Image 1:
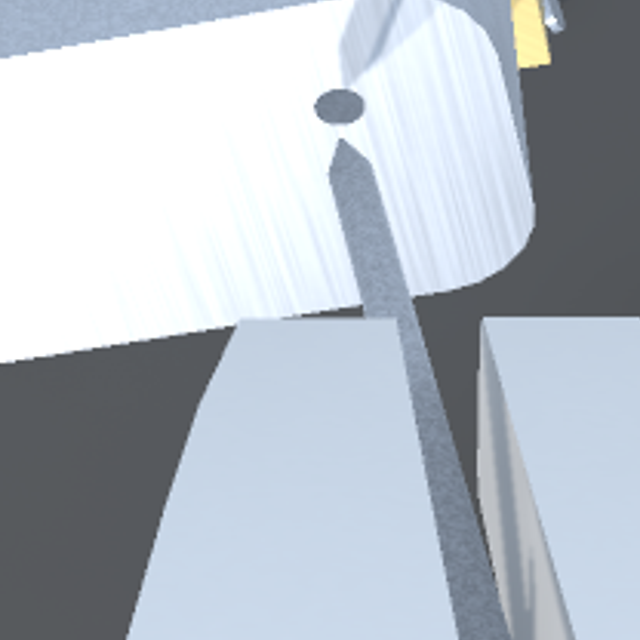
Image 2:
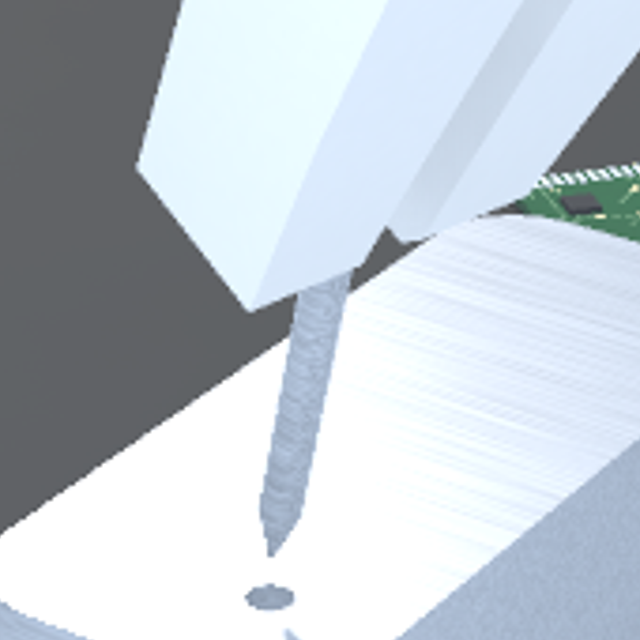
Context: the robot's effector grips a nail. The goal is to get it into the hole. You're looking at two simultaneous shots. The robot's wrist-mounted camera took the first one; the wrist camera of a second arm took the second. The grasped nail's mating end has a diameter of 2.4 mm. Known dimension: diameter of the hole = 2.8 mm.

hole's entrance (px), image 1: (339, 107)
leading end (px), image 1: (341, 140)
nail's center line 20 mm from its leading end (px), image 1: (398, 342)
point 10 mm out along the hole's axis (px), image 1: (346, 241)
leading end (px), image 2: (271, 556)
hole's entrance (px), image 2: (270, 597)
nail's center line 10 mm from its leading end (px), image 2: (297, 421)
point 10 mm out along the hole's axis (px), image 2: (274, 433)
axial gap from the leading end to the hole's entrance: 2.6 mm
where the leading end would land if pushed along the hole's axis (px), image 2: (270, 597)
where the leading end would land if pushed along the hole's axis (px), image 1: (339, 107)
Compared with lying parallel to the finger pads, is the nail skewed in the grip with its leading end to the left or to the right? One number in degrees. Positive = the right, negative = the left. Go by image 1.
-5.5
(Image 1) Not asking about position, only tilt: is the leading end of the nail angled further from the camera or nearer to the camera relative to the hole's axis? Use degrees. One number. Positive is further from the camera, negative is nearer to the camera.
15.6
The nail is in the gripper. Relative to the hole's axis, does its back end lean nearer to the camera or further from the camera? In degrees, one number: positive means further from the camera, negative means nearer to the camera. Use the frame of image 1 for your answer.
-15.6
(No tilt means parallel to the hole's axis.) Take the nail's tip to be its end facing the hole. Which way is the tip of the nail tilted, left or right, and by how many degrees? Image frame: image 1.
Left, 6.4 degrees
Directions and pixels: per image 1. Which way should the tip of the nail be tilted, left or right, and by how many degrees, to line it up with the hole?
Right, 6.4 degrees
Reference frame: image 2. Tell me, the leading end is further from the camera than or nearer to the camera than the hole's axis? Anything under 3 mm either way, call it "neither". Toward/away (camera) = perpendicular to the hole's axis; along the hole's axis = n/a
neither
